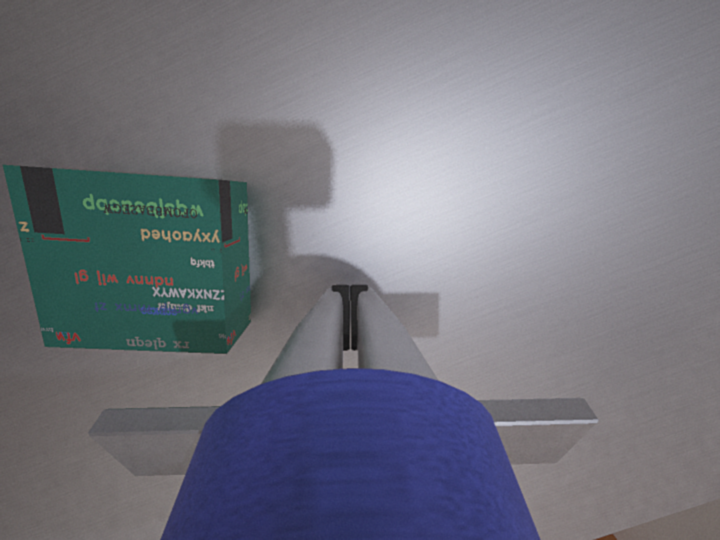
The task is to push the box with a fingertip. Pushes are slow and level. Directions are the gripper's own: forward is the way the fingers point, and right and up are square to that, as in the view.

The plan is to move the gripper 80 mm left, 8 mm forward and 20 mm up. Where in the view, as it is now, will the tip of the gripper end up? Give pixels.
[134, 240]

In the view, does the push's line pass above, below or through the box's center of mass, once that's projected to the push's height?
Above it

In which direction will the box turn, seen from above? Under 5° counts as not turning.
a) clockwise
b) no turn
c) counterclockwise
c
